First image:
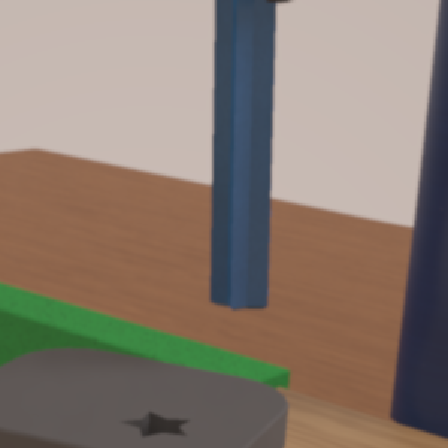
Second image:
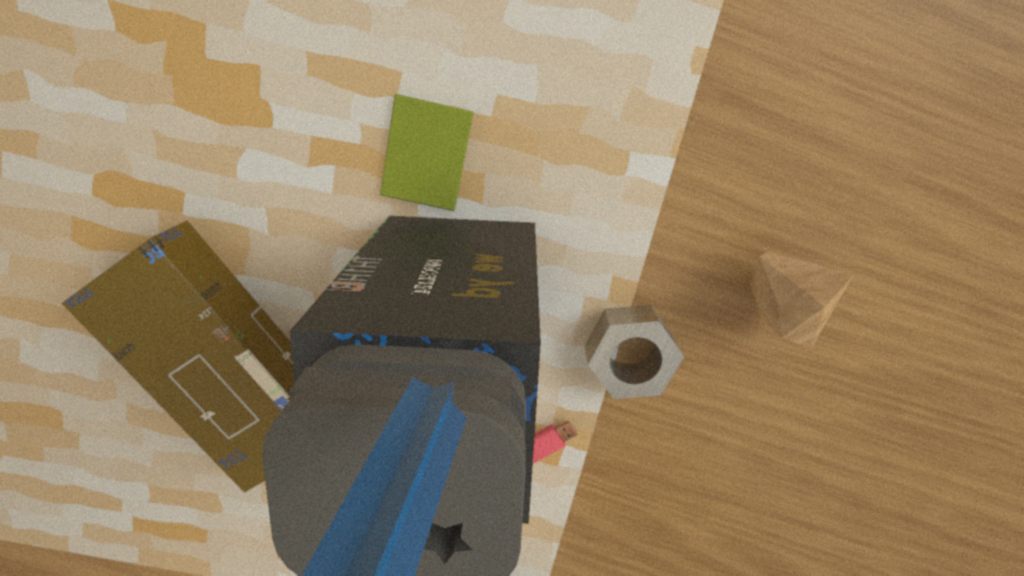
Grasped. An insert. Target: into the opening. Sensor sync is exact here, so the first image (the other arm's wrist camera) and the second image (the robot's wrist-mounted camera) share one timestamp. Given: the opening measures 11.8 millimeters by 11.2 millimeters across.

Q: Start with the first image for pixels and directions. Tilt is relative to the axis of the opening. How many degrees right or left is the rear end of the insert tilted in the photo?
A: 3° left.
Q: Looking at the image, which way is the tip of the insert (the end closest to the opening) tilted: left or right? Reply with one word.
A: right
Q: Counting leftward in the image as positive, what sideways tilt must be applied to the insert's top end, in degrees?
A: -3°
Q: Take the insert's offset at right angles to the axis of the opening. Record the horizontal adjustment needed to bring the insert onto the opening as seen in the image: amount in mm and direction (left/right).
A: 13 mm left
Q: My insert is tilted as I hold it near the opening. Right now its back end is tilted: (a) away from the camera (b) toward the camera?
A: a
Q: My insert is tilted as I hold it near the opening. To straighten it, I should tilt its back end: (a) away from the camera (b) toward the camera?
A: b
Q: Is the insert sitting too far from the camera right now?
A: Yes
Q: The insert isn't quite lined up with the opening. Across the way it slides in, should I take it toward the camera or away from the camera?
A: toward
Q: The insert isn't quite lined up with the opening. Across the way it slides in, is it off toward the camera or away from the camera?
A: away
